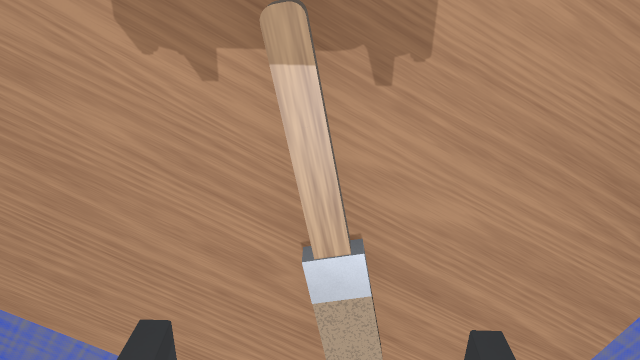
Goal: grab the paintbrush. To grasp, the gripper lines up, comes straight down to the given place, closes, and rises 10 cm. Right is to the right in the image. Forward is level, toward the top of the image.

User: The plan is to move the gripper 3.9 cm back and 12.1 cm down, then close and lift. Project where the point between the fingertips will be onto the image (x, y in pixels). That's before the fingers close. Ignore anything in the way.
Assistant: [324, 220]

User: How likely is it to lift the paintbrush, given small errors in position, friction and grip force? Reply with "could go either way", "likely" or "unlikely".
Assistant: likely
